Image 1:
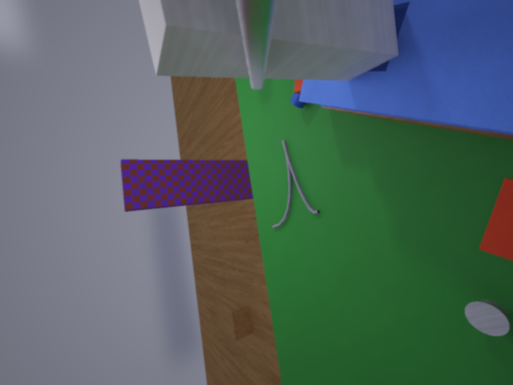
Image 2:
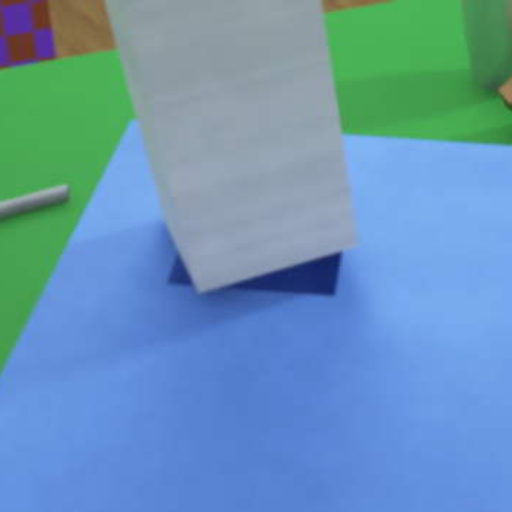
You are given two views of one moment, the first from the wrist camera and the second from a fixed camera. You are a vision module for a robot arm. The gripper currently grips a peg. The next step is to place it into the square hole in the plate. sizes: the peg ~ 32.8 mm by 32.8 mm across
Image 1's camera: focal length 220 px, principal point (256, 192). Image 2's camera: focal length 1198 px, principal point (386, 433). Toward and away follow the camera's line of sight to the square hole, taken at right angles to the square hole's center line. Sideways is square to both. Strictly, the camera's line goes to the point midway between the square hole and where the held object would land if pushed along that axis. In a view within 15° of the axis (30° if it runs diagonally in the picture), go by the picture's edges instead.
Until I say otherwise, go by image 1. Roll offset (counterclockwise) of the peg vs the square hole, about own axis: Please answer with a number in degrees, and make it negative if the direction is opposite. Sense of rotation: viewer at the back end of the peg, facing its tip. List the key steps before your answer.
Across its tip, its midline runs from (363, 12) to (370, 69)
Matched to the square hole, that would run from (374, 6) to (360, 72)
So it's rolled about 24° counterclockwise
Answer: 24
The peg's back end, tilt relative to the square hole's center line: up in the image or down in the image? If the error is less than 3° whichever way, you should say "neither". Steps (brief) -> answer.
Tip at (367, 41)
50 mm back along its center line: (305, 31)
If it were straight, that would be at (308, 11)
The difference has a component of 19.0 px down in the image
At about 2.59 px/mm, that's 19.0 / 2.59 = 7.3 mm
Its back end leans asin(7.3 / 50) = 8° that way, so its tip points up in the image
Answer: down
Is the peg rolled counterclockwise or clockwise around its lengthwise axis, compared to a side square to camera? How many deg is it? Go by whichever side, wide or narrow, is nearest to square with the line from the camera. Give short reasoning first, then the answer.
Across its tip, its midline runs from (363, 12) to (370, 69)
Square to the camera, that would run from (379, 6) to (356, 71)
So it's rolled about 35° counterclockwise
Answer: counterclockwise, 35°
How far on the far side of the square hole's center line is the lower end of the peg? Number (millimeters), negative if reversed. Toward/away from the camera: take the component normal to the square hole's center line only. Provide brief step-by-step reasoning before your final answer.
Image 1: tip at (367, 41), square hole at (370, 41)
Image 2: tip at (257, 231), square hole at (262, 246)
Let g be the gap along the axis, d the offset away from image 1's camera, and s the offset downward in image 1
s ≈ 0.6 mm
In image 1 it looks 1.7 mm out along the axis: 0.63 g + 0.77 d = 1.7
In image 2 it looks 3.0 mm out along the axis: 0.86 g + 0.44 d + 0.27 s = 3.0
Solving: g = 3.7 mm, d = -0.8 mm
Answer: -0.8
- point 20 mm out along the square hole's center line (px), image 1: (350, 31)
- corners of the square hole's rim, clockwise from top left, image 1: (356, 14), (409, 1), (385, 71), (340, 71)
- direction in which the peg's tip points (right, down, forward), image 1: [0.86, -0.22, 0.47]
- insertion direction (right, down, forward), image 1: [0.84, -0.07, 0.53]
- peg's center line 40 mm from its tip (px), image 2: (216, 41)
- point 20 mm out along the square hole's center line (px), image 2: (260, 157)
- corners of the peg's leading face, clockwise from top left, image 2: (163, 218), (309, 177), (359, 245), (198, 293)
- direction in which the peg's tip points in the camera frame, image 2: [0.12, 0.76, 0.63]
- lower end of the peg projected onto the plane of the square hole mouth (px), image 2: (258, 246)
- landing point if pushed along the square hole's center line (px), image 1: (370, 43)
